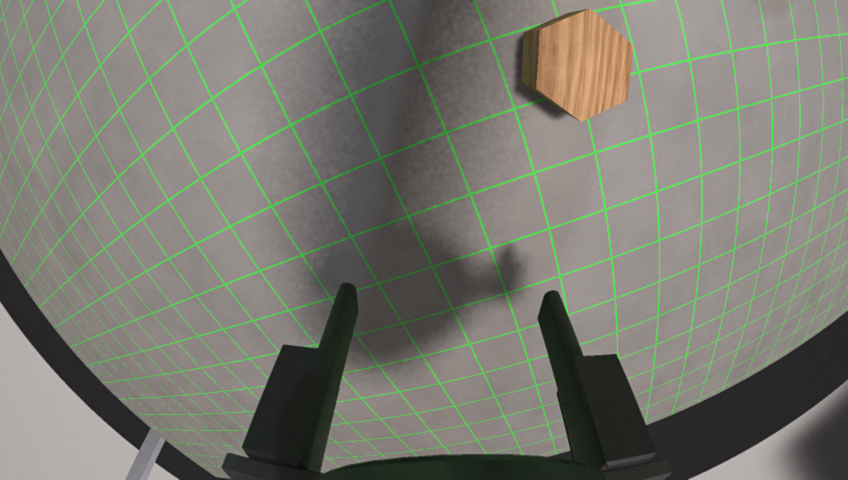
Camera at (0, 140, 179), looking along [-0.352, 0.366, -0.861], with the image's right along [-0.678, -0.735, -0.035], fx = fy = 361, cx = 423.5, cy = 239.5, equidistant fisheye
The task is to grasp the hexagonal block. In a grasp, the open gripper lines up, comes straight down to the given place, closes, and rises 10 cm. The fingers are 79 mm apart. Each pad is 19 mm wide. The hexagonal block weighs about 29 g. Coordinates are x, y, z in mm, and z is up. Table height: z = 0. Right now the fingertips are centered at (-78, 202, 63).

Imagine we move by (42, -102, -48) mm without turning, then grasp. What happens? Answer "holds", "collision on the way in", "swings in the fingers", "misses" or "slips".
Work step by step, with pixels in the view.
Open fingertips: (469, 44) and (631, 69)
Their height above the table: 16 mm
Way in: clear.
The fingers overlap it by 13 mm from their tips.
Width at the pads: 43 mm
Once gripped, the pads press on it head-on.
Weight: about 29 g
Center of mass: (575, 63), 3 mm horizontally from the middle of where it's gripped
The pads can hold that.
Answer: holds
